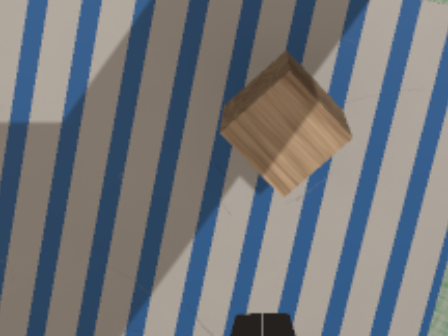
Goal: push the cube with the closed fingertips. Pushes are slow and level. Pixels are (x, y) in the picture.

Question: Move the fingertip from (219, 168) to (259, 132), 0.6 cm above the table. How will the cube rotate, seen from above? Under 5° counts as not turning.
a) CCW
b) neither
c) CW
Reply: b
